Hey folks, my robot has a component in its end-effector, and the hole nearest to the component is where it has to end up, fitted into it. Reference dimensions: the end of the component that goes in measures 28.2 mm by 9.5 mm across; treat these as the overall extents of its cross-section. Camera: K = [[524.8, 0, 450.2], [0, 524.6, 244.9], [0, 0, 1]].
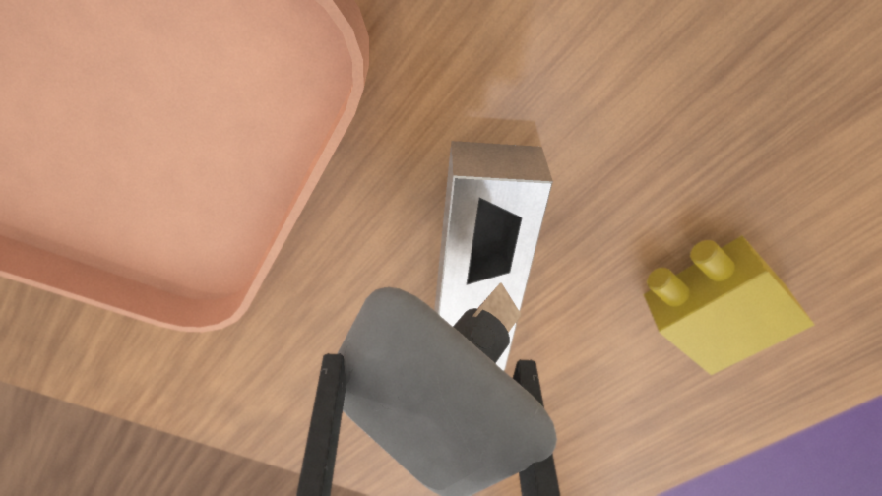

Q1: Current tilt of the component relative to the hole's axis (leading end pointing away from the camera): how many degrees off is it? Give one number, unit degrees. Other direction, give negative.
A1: 7

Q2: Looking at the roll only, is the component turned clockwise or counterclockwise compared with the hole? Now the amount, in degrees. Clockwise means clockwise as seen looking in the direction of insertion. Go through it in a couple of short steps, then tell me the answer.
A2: Across its leading end, its midline runs from (479, 306) to (505, 328)
Matched to the hole, that would run from (478, 310) to (507, 325)
So it's rolled about 21° clockwise
Answer: 21° clockwise

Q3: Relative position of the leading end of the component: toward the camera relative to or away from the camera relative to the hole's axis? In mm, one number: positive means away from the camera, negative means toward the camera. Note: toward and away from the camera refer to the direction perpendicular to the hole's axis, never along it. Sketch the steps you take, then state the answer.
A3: Leading end at (492, 317), hole at (494, 245)
Gap along the axis ≈ 19.5 mm
Pushed straight in, it lands at (486, 268)
Its miss has a component of 22.1 px away from the camera
Scale that way ≈ 2.51 px/mm
Offset = 22.1 / 2.51 = 8.8 mm
Answer: 8.8

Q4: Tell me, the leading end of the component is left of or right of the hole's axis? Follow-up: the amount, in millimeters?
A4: 3.0 mm left
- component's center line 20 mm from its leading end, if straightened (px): (499, 379)
